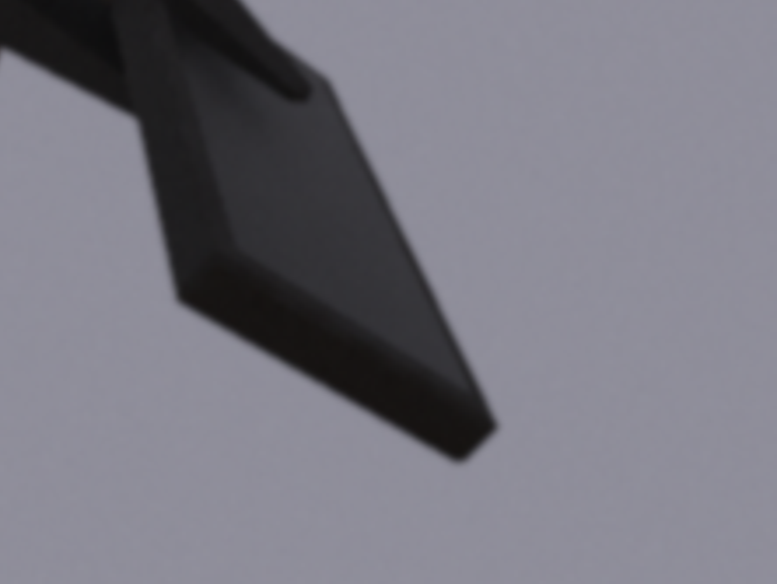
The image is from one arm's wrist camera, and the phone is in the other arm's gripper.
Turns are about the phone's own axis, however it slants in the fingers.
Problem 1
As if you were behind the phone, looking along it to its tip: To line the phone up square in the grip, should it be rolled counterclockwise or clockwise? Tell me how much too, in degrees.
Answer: 15° clockwise

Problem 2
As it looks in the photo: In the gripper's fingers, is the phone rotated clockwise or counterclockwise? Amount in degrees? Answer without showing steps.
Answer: 15° clockwise

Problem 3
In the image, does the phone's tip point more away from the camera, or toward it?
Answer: Toward
